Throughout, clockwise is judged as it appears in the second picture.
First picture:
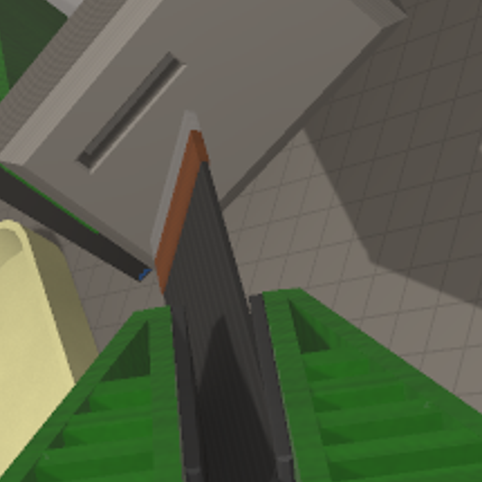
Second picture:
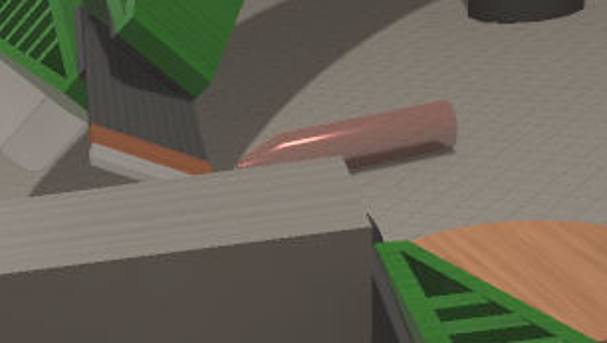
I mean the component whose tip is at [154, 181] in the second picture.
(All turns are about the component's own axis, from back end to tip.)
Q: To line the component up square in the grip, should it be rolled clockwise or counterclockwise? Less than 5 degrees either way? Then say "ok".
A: clockwise
